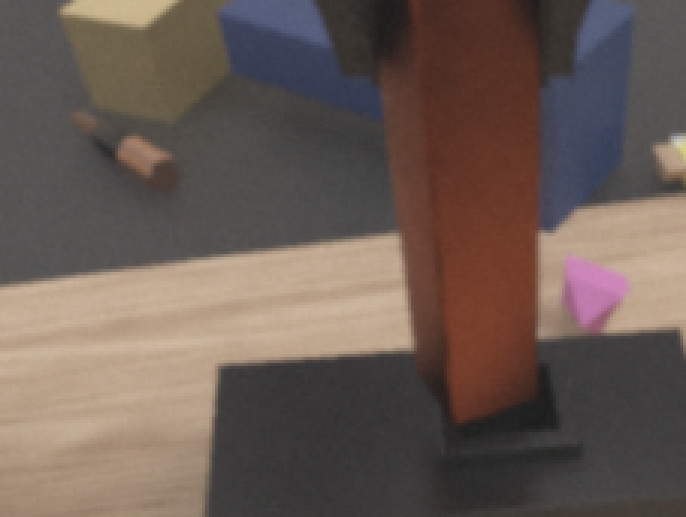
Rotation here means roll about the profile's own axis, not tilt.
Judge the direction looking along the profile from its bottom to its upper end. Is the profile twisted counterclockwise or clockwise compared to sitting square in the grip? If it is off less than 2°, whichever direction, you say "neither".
clockwise
